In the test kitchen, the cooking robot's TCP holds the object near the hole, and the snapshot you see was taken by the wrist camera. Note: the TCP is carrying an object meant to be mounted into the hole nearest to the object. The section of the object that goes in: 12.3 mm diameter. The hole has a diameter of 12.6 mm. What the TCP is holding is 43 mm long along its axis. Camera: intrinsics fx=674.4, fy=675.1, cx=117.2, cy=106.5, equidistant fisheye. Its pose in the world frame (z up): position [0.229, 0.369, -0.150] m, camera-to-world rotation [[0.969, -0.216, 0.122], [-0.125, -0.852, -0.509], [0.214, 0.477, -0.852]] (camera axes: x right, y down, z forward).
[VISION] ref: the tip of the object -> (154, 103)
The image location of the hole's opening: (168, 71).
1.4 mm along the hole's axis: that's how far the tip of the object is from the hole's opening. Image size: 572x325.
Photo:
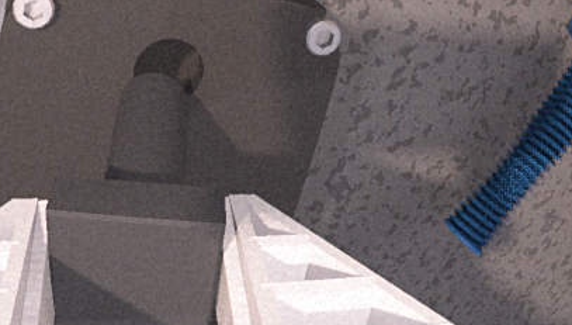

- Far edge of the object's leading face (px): (163, 131)
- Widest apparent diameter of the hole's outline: 71 px
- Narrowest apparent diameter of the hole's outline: 63 px
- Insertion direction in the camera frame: [-0.09, -0.47, 0.88]
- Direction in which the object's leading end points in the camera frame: [0.11, -0.53, 0.84]
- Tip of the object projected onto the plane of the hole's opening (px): (152, 99)
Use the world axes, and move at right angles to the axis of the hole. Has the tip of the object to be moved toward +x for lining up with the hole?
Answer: Yes
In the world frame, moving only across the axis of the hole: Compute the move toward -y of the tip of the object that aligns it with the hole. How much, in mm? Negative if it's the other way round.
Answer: -5.0
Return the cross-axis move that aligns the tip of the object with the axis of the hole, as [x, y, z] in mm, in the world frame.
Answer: [3.3, 5.0, 0.2]
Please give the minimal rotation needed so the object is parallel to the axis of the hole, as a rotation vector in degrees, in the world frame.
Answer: [-2, 12, -1]
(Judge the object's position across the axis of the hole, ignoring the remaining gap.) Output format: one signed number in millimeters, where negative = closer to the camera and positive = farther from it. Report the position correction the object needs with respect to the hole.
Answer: -4.4
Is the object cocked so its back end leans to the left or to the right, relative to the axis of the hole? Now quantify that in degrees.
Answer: 11.9° left
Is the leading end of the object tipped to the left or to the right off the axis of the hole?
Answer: Right
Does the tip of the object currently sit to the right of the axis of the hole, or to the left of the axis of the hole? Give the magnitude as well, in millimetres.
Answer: 4.2 mm left
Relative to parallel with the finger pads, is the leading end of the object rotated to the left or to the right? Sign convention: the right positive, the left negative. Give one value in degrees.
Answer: 5.8
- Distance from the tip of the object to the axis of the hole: 6.1 mm
